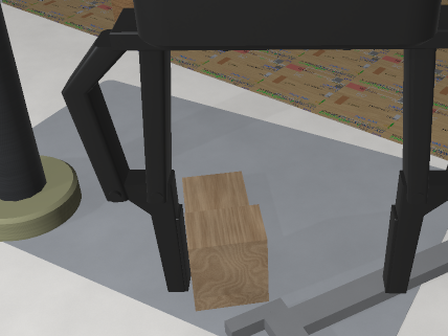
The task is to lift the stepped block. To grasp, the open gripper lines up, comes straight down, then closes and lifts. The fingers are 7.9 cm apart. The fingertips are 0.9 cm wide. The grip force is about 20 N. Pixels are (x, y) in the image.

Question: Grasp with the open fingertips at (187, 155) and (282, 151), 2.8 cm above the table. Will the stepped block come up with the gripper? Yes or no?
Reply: No
